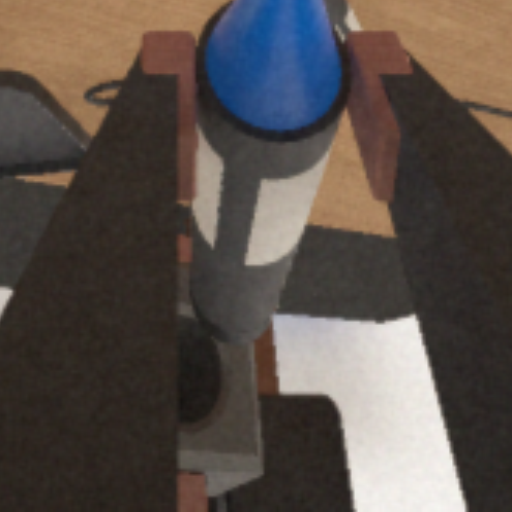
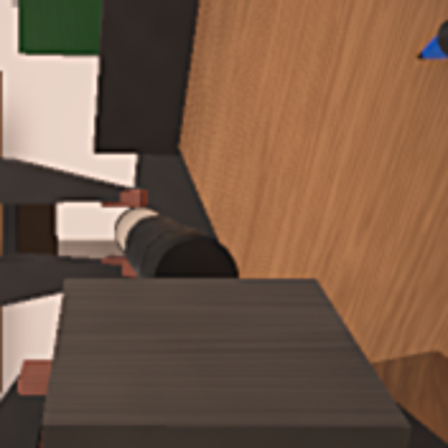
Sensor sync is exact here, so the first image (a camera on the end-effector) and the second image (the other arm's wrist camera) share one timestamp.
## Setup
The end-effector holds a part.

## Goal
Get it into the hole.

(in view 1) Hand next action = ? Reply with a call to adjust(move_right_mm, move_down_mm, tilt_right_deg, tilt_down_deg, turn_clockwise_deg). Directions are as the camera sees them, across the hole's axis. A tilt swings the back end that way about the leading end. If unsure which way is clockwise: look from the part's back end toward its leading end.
adjust(-1.4, 7.4, 21, -4, 0)
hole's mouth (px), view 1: (186, 364)
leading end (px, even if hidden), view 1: (232, 290)
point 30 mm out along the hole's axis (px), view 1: (241, 323)
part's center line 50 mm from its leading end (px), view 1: (246, 209)
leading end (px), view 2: (195, 281)
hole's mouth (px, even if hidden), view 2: (169, 370)
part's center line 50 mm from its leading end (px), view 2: (158, 248)
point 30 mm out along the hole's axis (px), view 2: (156, 271)
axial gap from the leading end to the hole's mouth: 23.8 mm
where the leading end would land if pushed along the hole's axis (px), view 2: (216, 363)
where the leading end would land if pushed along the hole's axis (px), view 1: (191, 325)
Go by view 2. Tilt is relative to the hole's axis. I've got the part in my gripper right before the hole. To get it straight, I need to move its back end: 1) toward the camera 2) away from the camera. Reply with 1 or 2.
1
